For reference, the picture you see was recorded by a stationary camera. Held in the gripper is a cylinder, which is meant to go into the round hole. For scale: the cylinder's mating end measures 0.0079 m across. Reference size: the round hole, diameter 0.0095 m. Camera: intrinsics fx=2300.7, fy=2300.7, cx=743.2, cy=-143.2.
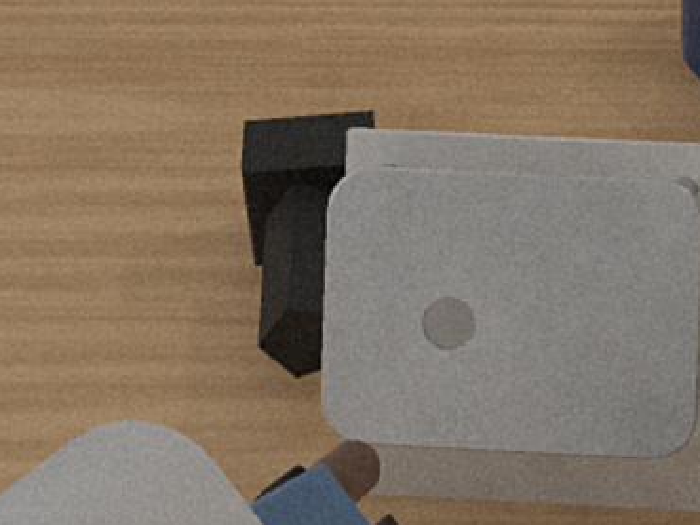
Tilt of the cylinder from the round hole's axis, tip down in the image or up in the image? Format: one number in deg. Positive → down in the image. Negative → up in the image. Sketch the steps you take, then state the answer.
Tip at [354, 467]
10 mm back along its center line: [335, 483]
If it were straight, that would be at [338, 487]
The difference has a component of 3.8 px up in the image
At about 7.31 px/mm, that's 3.8 / 7.31 = 0.5 mm
Its back end leans asin(0.5 / 10) = 3° that way, so its tip points down in the image
So: 3
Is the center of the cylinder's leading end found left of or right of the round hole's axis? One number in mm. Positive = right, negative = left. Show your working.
Tip at [354, 467], round hole at [449, 323]
Gap along the axis ≈ 84.6 mm
Pushed straight in, it lands at [461, 337]
Its miss has a component of 11.9 px right
Scale that way ≈ 5.58 px/mm
Offset = 11.9 / 5.58 = 2.1 mm
So: 2.1
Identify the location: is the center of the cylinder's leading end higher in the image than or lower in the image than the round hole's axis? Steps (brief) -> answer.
Tip at [354, 467], round hole at [449, 323]
Gap along the axis ≈ 84.6 mm
Pushed straight in, it lands at [461, 337]
Its miss has a component of 14.1 px down in the image
Scale that way ≈ 5.62 px/mm
Offset = 14.1 / 5.62 = 2.5 mm
So: Lower
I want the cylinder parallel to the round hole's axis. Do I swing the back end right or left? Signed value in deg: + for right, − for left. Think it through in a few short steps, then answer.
Tip at [354, 467]
10 mm back along its center line: [335, 483]
If it were straight, that would be at [338, 487]
The difference has a component of 2.4 px left
At about 7.24 px/mm, that's 2.4 / 7.24 = 0.3 mm
Its back end leans asin(0.3 / 10) = 2° that way, so its tip points right
So: 2
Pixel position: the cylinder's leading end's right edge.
[376, 467]
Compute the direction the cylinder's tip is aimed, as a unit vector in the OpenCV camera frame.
[0.09, 0.05, 1.00]
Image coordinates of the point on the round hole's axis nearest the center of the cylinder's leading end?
[339, 449]
